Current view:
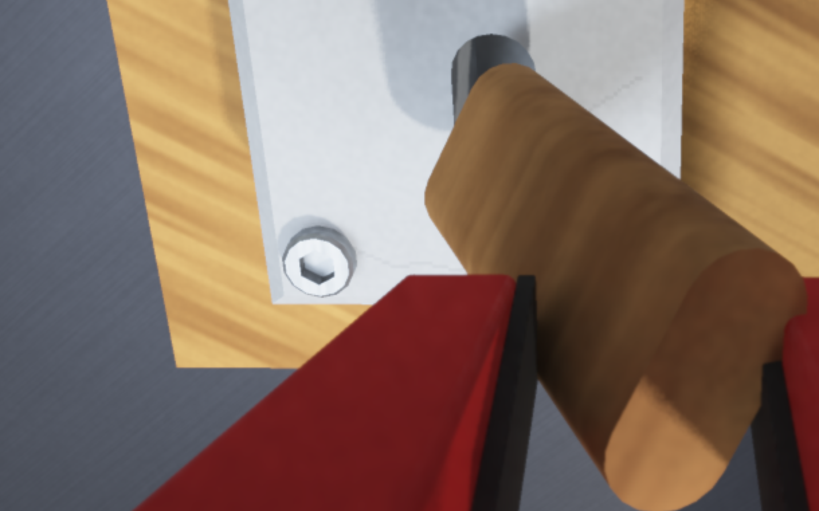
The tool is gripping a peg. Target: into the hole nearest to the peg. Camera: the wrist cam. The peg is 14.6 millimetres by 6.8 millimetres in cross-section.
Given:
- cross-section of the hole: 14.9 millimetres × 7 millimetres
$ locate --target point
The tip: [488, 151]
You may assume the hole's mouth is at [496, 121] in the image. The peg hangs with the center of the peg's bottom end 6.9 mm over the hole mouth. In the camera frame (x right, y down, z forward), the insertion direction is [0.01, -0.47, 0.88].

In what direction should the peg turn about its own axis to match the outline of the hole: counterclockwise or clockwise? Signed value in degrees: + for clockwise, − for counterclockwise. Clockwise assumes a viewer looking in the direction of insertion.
-30
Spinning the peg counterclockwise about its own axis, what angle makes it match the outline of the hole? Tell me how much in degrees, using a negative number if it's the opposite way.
30
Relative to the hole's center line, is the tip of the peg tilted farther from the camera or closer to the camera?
farther
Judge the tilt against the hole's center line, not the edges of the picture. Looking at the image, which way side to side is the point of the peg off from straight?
Left
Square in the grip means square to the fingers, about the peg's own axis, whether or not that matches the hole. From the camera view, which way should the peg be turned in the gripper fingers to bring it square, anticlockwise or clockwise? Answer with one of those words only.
anticlockwise
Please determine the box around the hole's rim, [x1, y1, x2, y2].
[450, 35, 539, 201]
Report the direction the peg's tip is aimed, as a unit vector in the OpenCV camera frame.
[-0.34, -0.36, 0.87]
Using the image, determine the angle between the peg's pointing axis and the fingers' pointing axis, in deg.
21
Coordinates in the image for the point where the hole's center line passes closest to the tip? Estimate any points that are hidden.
[487, 151]
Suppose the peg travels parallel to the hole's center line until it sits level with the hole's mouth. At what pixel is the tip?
[497, 120]
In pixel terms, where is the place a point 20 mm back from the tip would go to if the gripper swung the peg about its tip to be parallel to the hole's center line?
[455, 264]
